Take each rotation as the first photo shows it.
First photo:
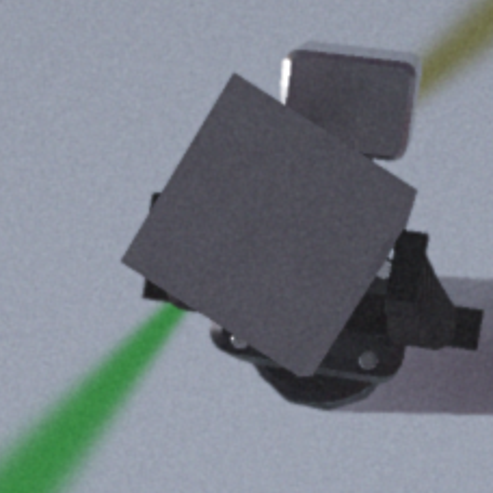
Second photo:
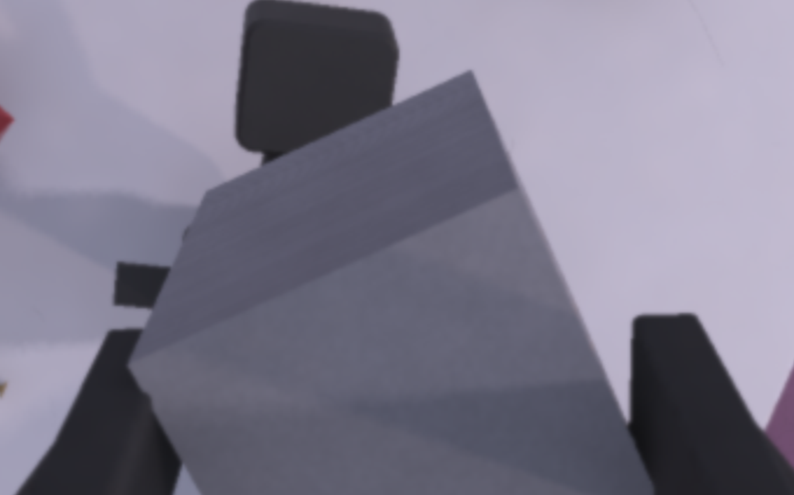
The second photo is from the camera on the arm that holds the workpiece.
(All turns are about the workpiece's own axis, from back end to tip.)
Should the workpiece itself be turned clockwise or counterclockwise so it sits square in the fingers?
counterclockwise
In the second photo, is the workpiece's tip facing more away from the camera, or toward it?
away
